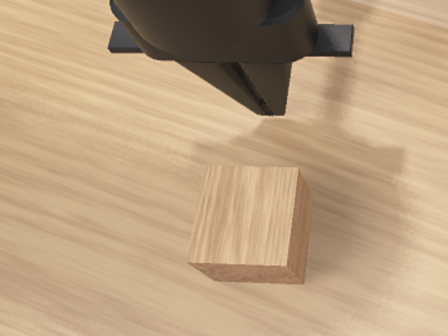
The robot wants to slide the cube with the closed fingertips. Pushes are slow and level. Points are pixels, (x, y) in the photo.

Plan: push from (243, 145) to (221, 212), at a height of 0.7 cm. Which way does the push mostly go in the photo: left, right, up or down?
down

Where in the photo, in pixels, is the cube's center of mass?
(255, 226)

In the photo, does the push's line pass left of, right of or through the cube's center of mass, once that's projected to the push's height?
Left of it

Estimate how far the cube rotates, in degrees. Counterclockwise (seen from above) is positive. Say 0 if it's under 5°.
18
